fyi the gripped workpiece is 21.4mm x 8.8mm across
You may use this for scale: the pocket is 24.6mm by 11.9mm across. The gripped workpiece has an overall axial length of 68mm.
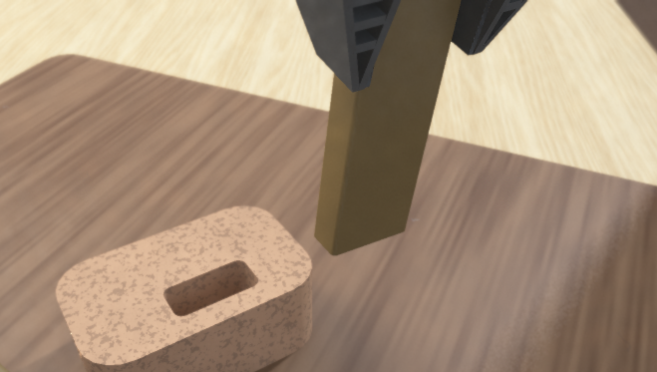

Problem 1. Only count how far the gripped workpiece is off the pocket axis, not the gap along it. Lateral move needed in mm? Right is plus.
-38.2 mm

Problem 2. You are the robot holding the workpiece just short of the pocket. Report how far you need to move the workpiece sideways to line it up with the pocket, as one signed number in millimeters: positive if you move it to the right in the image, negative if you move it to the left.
-38.2 mm

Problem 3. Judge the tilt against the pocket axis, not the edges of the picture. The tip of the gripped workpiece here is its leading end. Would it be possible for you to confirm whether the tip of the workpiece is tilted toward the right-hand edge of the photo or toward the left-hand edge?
It is tilted toward the left-hand edge.

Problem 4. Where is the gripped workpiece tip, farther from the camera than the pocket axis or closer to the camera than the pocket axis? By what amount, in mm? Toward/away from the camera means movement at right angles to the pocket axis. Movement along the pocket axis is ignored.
8.9 mm closer

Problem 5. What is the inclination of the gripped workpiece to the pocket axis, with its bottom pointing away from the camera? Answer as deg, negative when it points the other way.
-1

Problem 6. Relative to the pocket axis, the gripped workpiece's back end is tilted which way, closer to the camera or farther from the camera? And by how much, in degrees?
1° farther
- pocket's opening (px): x=211, y=287
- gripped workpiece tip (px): x=360, y=232
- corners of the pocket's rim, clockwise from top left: x=160, y=291, x=241, y=257, x=261, y=283, x=177, y=319
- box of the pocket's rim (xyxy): [160, 257, 261, 319]
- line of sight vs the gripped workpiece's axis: 52°
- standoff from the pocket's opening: 24.3 mm
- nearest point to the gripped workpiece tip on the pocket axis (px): x=200, y=217
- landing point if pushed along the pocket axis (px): x=355, y=303
